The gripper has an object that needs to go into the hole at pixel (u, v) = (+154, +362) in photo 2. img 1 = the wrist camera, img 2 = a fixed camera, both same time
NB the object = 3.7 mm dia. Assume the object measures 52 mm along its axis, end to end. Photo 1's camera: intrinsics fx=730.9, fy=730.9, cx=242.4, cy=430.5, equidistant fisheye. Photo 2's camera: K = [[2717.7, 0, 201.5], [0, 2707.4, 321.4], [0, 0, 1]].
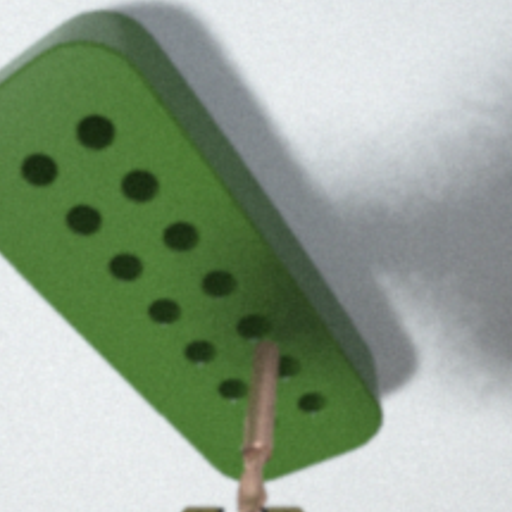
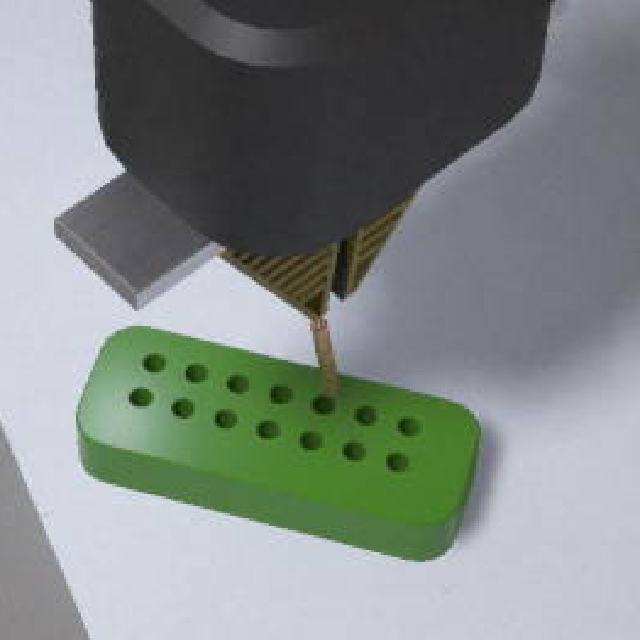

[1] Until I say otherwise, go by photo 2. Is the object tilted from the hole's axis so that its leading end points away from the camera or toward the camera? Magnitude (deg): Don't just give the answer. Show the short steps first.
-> Leading end at (332, 390)
20 mm back along its center line: (320, 332)
If it were straight, that would be at (335, 336)
The difference has a component of 4.5 px away from the camera
At about 3.91 px/mm, that's 4.5 / 3.91 = 1.2 mm
Its tail end leans asin(1.2 / 20) = 3° that way, so its leading end points toward the camera
So: 3° toward
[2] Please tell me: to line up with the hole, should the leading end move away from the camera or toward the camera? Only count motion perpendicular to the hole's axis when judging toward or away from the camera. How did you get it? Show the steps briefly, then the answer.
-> Photo 2: leading end at (332, 390), hole at (154, 362)
Photo 1: leading end at (266, 350), hole at (96, 133)
Let g be the gap along the axis, d the offset away from photo 2's camera, and s the offset to the right in photo 2
s ≈ 38.3 mm
In photo 2 it looks -7.3 mm out along the axis: 0.57 g + 0.82 d - 0.05 s = -7.3
In photo 1 it looks 20.0 mm out along the axis: 0.45 g - 0.86 d + 0.26 s = 20.0
Solving: g = 4.2 mm, d = -9.5 mm
So: away
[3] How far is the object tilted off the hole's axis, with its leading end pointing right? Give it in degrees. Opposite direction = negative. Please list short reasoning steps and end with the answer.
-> Leading end at (332, 390)
20 mm back along its center line: (320, 332)
If it were straight, that would be at (335, 336)
The difference has a component of 15.2 px left
At about 4.83 px/mm, that's 15.2 / 4.83 = 3.1 mm
Its tail end leans asin(3.1 / 20) = 9° that way, so its leading end points right
So: 9
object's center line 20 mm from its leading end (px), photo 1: (258, 437)
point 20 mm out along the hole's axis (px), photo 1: (64, 214)
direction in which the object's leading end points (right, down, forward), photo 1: [0.08, -0.63, 0.77]
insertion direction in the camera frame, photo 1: [0.00, -0.74, 0.67]
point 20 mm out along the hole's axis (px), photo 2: (152, 308)
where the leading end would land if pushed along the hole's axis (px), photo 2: (331, 401)
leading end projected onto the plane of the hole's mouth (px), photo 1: (265, 331)
